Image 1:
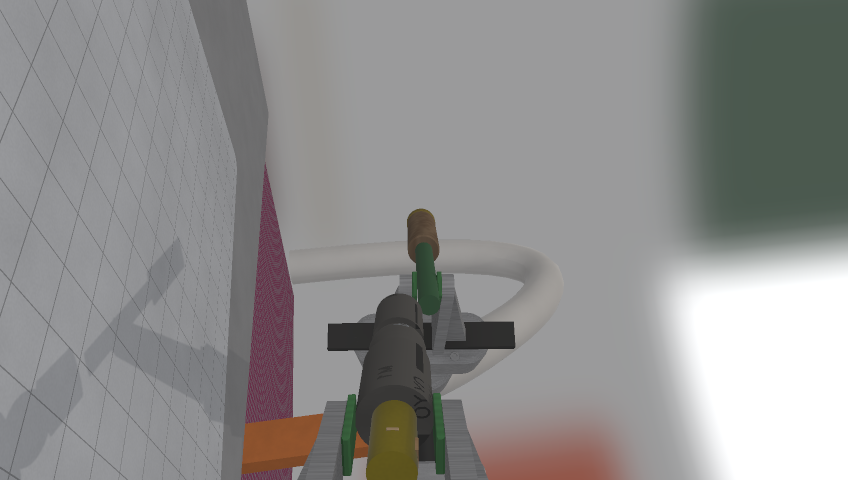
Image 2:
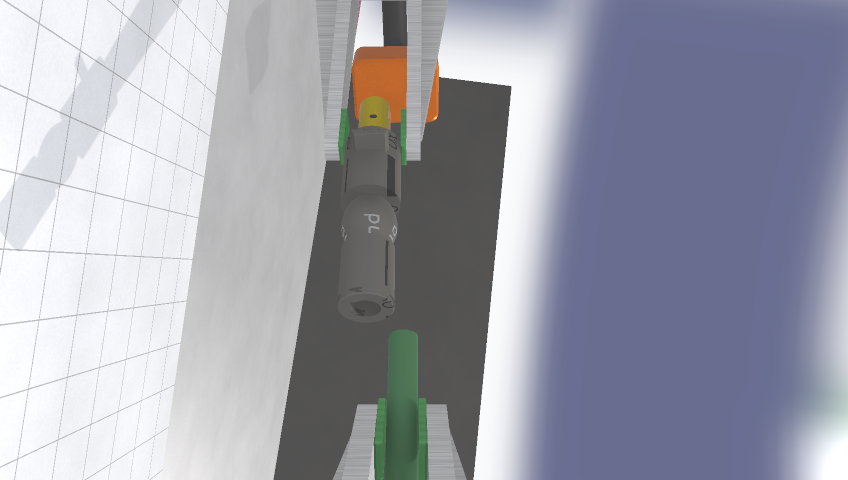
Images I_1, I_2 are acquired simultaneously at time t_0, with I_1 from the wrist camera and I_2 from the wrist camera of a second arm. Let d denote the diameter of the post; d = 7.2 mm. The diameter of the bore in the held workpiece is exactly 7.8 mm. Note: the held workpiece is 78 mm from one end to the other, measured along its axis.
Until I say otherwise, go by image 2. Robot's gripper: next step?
Shift the held workpiece 9.6 mm right and 0.8 mm closer to the camera. Then slide it straight on.
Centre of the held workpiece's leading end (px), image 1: [399, 314]
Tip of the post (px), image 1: [429, 305]
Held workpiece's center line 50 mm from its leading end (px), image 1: [395, 397]
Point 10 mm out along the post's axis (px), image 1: [430, 317]
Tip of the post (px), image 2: [403, 336]
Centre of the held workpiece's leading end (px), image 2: [365, 308]
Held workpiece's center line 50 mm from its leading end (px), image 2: [372, 168]
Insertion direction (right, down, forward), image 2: [0.00, 0.80, -0.61]
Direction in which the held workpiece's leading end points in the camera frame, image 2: [0.01, 0.79, -0.61]
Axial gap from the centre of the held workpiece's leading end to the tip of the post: 8.1 mm
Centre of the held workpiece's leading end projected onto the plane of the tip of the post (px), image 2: [364, 337]
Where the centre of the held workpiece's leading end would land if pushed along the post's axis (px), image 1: [399, 304]
